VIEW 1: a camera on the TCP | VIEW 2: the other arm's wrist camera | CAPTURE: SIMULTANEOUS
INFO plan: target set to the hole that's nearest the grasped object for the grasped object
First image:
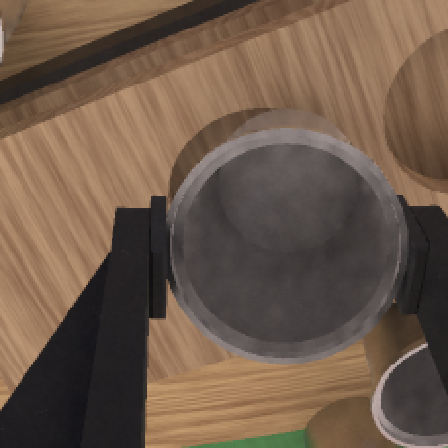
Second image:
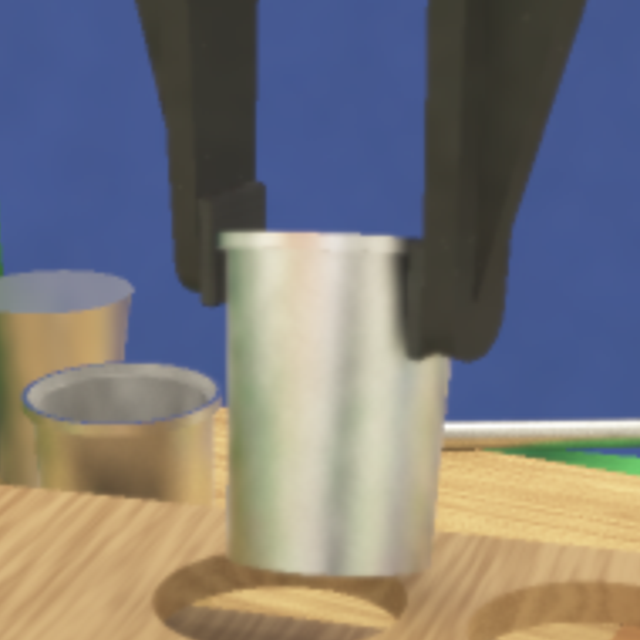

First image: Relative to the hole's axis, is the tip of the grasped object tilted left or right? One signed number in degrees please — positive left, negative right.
-4
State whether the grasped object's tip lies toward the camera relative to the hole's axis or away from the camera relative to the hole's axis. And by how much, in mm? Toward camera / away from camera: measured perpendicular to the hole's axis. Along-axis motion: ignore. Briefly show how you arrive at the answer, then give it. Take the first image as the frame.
The first image: tip at [287, 183], hole at [259, 193]
The second image: tip at [328, 560], hole at [279, 597]
Let g be the gap along the axis, d the offset away from the first image's camera, and s the offset to the right in the first image
s ≈ 5.8 mm
In the first image it looks -0.9 mm out along the axis: 0.46 g + 0.89 d - 0.03 s = -0.9
In the second image it looks 5.0 mm out along the axis: 0.91 g - 0.37 d - 0.18 s = 5.0
Solving: g = 5.2 mm, d = -3.5 mm
Answer: Toward, 3.5 mm
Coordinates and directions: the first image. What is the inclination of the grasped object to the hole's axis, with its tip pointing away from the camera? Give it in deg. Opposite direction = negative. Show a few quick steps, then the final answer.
Tip at [287, 183]
30 mm back along its center line: [286, 225]
If it were straight, that would be at [308, 268]
The difference has a component of 43.3 px toward the camera
At about 5.48 px/mm, that's 43.3 / 5.48 = 7.9 mm
Its back end leans asin(7.9 / 30) = 15° that way, so its tip points away from the camera
Answer: 15
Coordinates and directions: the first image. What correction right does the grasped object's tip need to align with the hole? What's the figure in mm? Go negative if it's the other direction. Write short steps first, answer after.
Tip at [287, 183], hole at [259, 193]
Gap along the axis ≈ 5.3 mm
Pushed straight in, it lands at [284, 171]
Its miss has a component of 29.7 px right
Scale that way ≈ 5.09 px/mm
Offset = 29.7 / 5.09 = 5.8 mm
Answer: -5.8
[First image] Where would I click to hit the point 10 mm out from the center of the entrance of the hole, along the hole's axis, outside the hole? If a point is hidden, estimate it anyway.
[263, 217]
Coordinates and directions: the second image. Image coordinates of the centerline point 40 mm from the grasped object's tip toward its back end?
[343, 265]
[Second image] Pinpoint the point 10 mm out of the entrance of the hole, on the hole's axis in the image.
[278, 531]
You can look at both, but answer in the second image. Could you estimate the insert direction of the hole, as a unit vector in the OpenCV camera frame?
[0.02, 0.89, 0.46]
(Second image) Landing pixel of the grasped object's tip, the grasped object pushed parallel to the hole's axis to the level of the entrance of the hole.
[328, 595]
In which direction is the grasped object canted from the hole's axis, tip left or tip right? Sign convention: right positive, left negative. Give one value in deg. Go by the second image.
-3
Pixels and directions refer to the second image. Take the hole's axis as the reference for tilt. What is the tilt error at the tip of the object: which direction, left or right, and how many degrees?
Left, 3°
